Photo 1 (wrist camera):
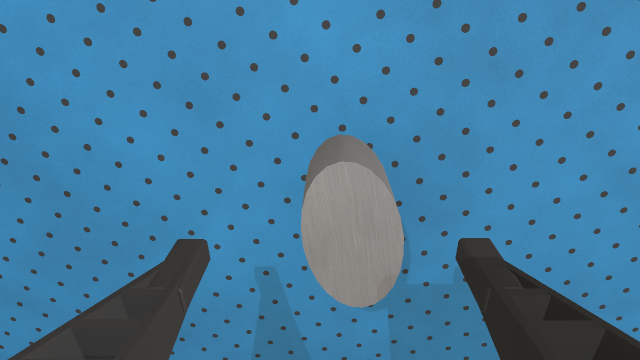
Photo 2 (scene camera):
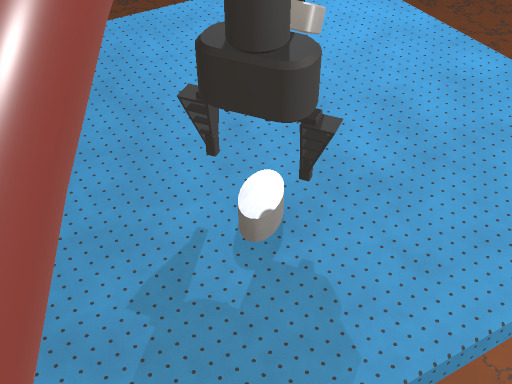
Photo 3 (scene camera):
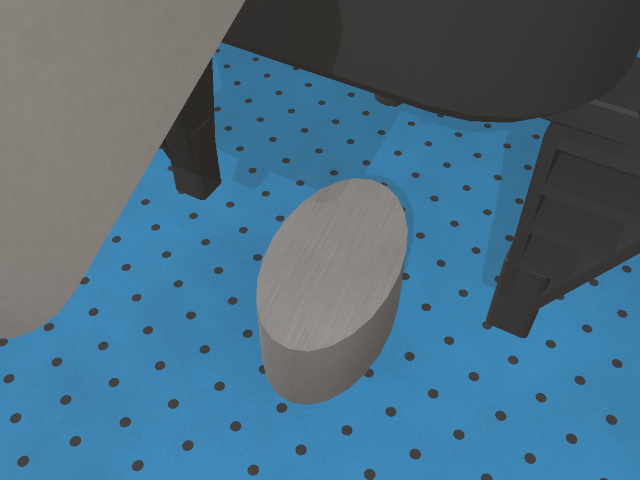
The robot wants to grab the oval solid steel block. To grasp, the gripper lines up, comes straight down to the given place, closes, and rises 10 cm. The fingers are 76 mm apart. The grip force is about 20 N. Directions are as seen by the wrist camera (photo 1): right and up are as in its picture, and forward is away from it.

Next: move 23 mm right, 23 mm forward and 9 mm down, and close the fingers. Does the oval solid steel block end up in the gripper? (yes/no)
no
